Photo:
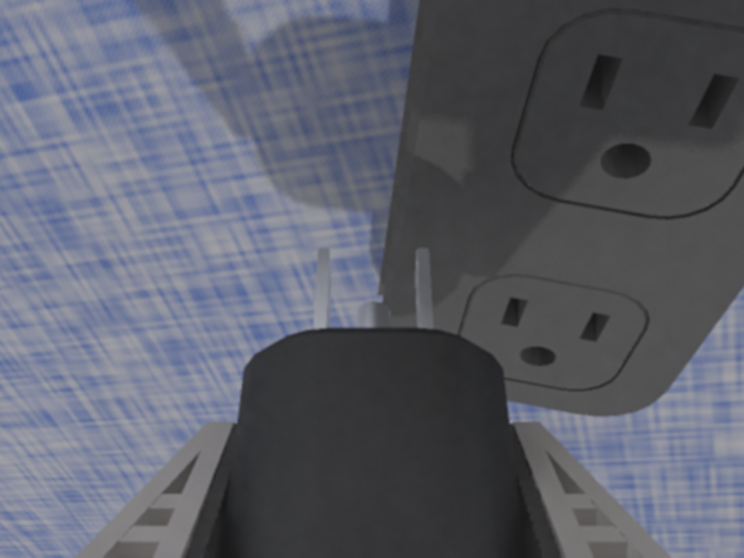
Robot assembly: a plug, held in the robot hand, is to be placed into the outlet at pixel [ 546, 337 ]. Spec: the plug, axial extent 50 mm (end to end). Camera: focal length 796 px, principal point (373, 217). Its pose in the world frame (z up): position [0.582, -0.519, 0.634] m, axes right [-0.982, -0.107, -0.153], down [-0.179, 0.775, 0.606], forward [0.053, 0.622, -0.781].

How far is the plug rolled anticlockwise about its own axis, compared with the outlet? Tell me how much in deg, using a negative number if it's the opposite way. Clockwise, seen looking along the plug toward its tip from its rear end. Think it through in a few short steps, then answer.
Across its tip, its midline runs from (321, 284) to (425, 284)
Matched to the outlet, that would run from (321, 281) to (425, 286)
So it's rolled about 4° anticlockwise
Answer: 4
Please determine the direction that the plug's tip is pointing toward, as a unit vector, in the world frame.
[0.17, -0.18, -0.97]
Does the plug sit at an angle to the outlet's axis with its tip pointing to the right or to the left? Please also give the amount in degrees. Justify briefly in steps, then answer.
Tip at (373, 284)
30 mm back along its center line: (373, 502)
If it were straight, that would be at (327, 497)
The difference has a component of 45.4 px to the right
At about 8.92 px/mm, that's 45.4 / 8.92 = 5.1 mm
Its rear end leans asin(5.1 / 30) = 10° that way, so its tip points to the left
Answer: left, 10°
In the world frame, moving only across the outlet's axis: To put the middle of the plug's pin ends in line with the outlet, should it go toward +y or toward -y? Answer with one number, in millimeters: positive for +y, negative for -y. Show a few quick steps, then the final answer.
Move to the right ≈ 26.1 mm, along [-0.99, -0.10, 0.02]
Move away from the viewer ≈ 22.6 mm, along [-0.10, 0.98, -0.18]
y: 26.1 × -0.1 + 22.6 × 0.98 = 19.5 mm
Answer: 19.5
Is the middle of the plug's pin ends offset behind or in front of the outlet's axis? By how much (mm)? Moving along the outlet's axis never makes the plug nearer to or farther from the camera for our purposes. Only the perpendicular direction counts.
in front, 22.6 mm
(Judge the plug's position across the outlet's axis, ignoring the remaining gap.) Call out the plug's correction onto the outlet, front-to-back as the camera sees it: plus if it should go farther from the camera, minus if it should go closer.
+22.6 mm
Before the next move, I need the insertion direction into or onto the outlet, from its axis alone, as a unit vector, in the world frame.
[0.00, -0.18, -0.98]
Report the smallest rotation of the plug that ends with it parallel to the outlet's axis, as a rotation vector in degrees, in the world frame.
[0, 10, -2]
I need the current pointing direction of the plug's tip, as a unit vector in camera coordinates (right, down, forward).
[0.00, -0.75, 0.66]
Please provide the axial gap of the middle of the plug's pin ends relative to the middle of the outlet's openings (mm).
10.4 mm
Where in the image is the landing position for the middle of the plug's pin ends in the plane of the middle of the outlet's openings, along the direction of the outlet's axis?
(385, 227)
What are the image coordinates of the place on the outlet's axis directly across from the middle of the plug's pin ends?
(544, 394)
